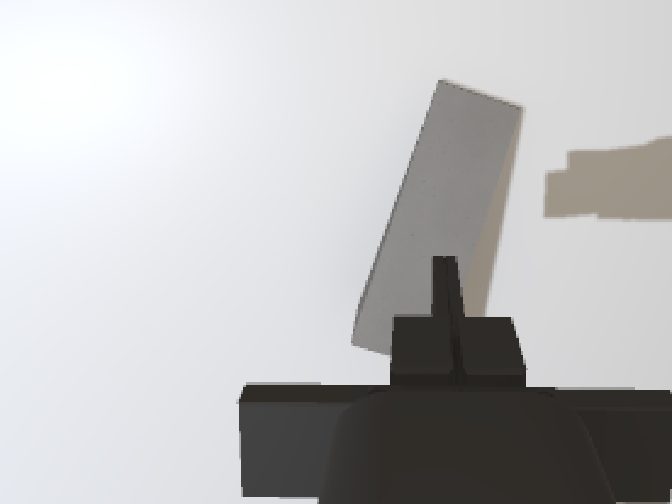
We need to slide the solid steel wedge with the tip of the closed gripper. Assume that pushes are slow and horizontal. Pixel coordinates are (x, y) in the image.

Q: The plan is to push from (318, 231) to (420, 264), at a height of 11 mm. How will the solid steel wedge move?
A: It slides, and turns counterclockwise by about 20° (seen from above).
